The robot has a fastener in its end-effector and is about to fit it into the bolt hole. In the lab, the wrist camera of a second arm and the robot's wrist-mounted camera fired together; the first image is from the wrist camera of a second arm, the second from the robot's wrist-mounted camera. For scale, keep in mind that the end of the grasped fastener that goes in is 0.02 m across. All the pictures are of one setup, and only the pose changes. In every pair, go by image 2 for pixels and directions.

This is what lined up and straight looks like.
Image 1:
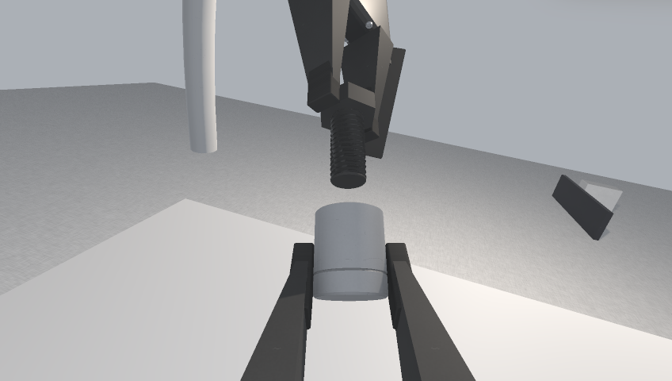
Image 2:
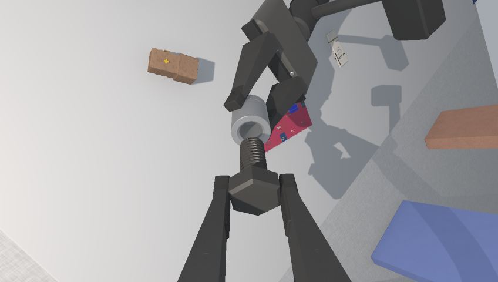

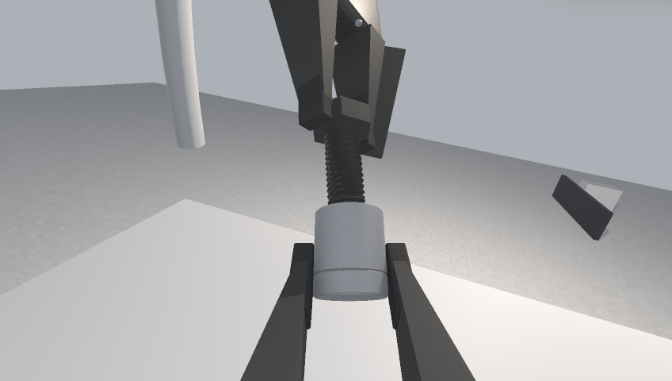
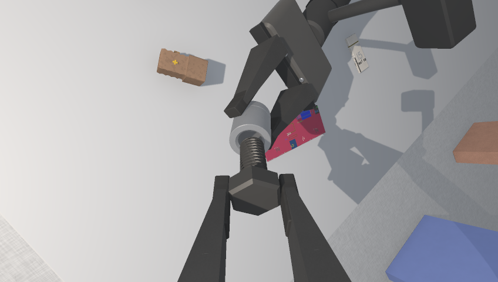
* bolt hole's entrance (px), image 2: [250, 142]
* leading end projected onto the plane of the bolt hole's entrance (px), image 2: [252, 142]
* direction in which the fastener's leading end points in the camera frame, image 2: [-0.03, -0.60, 0.80]

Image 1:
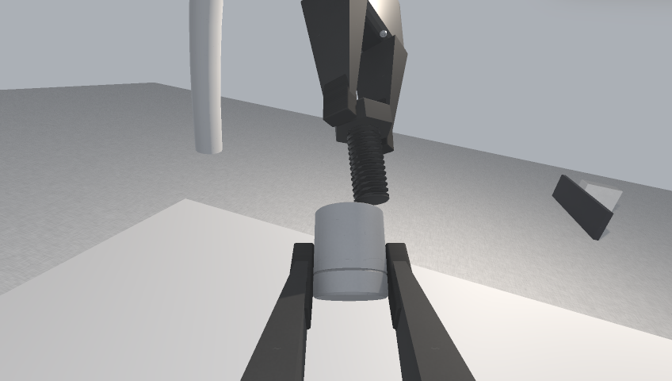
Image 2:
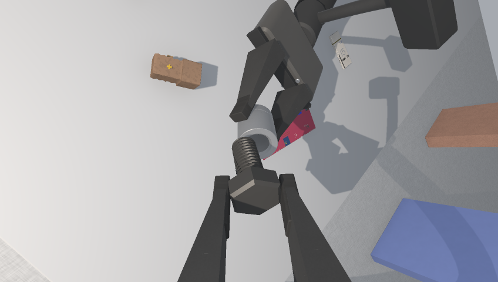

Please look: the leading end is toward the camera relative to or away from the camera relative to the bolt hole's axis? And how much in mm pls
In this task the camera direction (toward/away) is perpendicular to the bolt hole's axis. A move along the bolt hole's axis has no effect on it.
toward, 7.5 mm

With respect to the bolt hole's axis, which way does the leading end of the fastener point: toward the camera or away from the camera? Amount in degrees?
toward, 1°
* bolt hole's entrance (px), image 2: [257, 145]
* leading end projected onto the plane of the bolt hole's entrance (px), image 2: [243, 139]
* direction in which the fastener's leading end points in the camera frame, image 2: [-0.17, -0.61, 0.77]

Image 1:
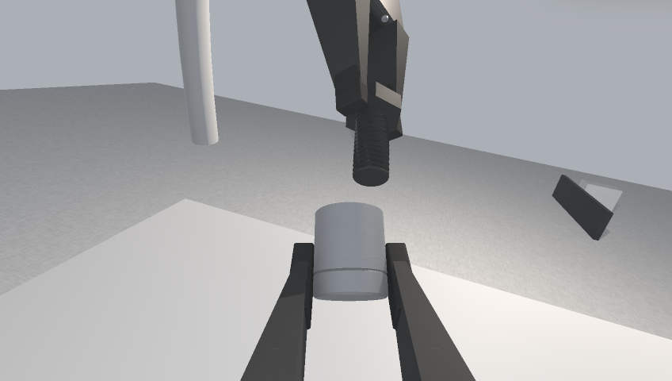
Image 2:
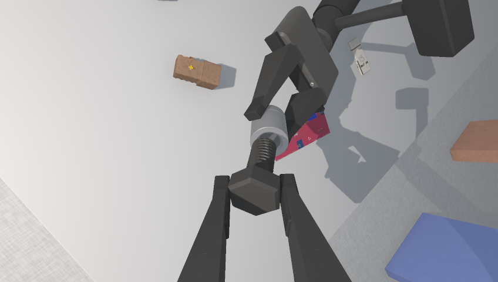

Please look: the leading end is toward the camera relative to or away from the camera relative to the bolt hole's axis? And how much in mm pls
toward, 11.3 mm

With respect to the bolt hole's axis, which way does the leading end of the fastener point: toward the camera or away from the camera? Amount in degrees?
away, 1°
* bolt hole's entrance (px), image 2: [269, 143]
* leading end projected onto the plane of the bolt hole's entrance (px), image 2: [264, 132]
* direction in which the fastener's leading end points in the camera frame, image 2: [0.18, -0.59, 0.79]

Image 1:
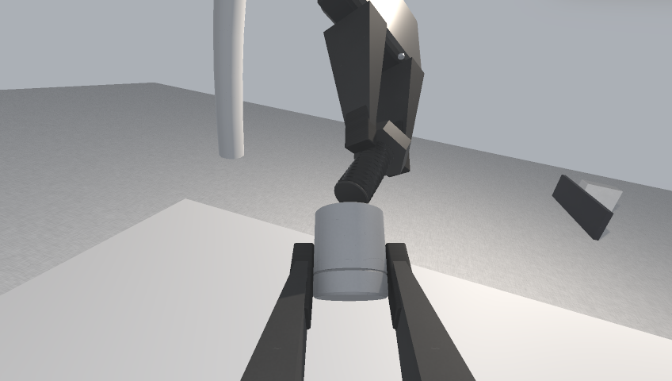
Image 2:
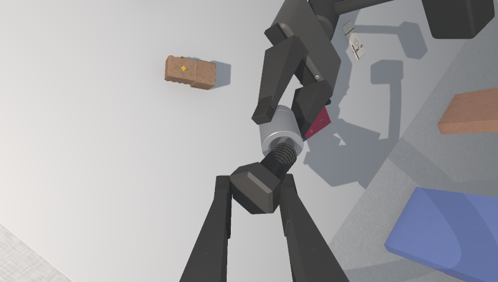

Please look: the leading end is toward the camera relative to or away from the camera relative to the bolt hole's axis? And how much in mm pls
toward, 1.5 mm

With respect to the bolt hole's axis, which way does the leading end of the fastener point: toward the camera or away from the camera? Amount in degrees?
away, 17°
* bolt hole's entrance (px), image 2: [282, 147]
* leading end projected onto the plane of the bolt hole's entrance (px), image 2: [284, 146]
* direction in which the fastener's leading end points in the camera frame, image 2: [0.53, -0.45, 0.72]
